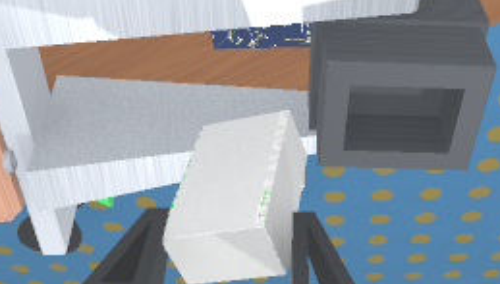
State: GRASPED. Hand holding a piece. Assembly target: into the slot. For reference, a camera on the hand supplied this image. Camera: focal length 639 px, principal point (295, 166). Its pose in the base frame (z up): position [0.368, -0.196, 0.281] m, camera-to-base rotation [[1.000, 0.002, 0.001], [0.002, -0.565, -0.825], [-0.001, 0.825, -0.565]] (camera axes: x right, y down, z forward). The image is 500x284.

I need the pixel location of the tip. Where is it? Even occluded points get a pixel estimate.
(255, 140)
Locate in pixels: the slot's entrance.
(401, 120)
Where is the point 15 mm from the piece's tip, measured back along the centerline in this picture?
(239, 199)
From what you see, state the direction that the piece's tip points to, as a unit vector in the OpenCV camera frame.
[0.12, -0.65, 0.75]
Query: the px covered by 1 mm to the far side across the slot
4.0
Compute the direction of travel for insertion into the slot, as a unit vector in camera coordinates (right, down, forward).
[0.00, -0.66, 0.75]
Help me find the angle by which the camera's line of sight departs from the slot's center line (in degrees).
38°
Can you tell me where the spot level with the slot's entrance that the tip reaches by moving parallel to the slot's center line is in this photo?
(258, 97)
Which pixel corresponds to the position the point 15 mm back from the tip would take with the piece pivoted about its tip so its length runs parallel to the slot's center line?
(250, 200)
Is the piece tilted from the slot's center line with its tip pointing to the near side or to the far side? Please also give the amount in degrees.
Far side, 1°
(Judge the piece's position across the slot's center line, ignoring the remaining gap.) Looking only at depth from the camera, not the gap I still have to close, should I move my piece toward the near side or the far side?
Toward the far side.
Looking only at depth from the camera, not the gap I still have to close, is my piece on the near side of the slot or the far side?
It's on the near side.
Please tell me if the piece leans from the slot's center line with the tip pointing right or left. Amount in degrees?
Right, 7°
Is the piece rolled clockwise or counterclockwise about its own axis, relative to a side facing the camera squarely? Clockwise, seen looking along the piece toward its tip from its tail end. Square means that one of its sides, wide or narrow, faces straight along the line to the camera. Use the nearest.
Counterclockwise
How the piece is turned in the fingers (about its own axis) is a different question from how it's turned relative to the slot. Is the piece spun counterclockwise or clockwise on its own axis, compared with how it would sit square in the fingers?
Counterclockwise
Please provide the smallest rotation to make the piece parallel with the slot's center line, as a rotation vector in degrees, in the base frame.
[0, 7, -2]
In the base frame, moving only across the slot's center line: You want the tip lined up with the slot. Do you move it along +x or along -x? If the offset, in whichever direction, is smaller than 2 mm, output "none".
+x
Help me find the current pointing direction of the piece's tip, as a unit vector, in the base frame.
[0.12, -0.25, -0.96]
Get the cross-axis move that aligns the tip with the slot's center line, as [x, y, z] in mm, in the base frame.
[27.9, -5.3, 1.3]
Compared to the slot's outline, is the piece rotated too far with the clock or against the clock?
against
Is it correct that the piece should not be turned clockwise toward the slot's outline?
No
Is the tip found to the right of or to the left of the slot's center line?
Left
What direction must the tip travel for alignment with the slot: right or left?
Right
